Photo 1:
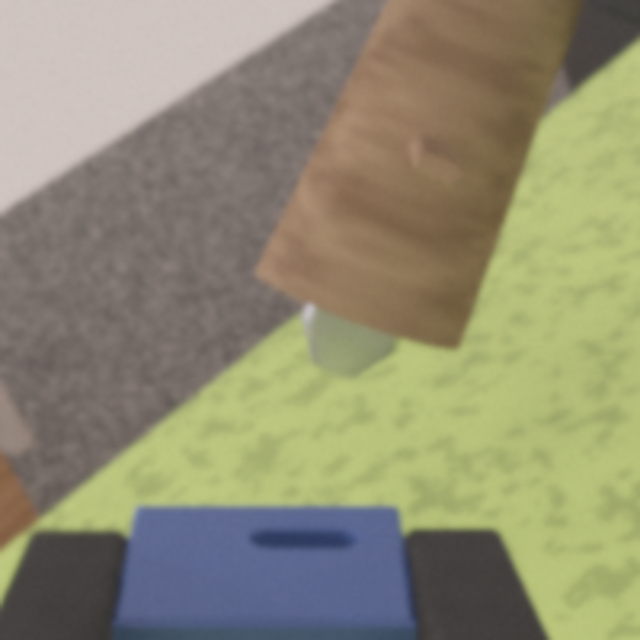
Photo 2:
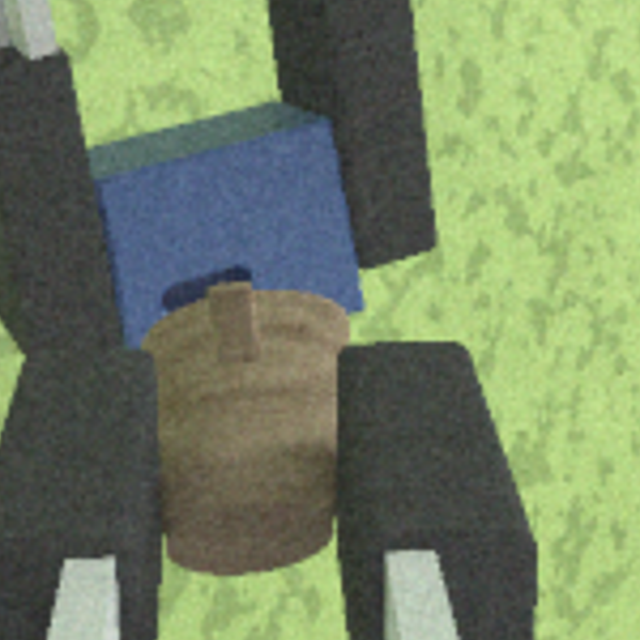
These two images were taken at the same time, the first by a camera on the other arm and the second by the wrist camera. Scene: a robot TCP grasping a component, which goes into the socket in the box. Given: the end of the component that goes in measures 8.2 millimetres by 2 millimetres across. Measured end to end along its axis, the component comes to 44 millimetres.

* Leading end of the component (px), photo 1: (332, 371)
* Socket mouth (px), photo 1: (304, 537)
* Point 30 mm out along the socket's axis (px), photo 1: (306, 205)
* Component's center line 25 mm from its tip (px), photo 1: (456, 76)
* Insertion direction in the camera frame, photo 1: [0.01, 0.90, 0.45]
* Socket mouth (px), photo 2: (209, 292)
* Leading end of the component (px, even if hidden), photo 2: (245, 313)
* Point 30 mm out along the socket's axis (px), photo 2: (332, 368)
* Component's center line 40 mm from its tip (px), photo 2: (249, 514)
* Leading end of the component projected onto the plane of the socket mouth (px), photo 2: (183, 275)
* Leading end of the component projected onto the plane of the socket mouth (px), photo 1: (329, 551)
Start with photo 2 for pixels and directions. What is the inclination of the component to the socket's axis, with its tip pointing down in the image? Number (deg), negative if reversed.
-6
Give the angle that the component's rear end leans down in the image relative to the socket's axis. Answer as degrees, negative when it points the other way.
6
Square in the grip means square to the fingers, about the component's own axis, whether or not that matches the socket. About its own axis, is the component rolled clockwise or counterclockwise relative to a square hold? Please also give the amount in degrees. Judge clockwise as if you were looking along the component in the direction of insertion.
Counterclockwise, 7°
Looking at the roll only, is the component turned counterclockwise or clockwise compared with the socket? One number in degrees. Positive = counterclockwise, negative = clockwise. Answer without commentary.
-2
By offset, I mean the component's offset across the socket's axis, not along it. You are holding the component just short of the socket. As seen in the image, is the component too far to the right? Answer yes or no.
No
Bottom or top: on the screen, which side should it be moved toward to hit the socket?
bottom
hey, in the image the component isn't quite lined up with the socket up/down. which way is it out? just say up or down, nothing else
up
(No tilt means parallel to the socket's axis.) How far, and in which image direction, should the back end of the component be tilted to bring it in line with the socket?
20° to the right
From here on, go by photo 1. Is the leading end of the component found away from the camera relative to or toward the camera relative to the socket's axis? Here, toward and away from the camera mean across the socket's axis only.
Toward
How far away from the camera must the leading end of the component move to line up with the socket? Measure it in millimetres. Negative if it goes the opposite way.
2.3
